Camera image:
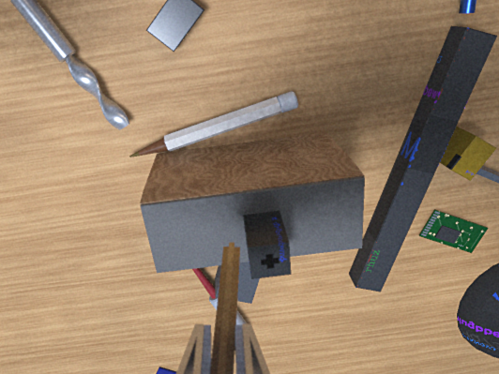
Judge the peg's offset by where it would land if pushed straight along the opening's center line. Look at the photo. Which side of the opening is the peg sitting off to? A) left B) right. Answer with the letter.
A
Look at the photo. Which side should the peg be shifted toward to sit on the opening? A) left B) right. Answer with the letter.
B
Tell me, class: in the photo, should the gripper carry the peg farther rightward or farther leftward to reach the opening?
It should carry it farther rightward.
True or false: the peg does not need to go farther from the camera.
False
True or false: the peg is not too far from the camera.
True
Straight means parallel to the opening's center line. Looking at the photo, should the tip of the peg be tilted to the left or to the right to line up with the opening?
To the left.
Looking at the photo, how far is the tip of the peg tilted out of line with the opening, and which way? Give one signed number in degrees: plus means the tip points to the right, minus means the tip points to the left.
7°
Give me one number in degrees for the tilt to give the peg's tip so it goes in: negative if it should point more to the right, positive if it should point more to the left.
+7°
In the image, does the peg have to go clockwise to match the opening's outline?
No.
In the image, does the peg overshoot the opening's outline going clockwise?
Yes.
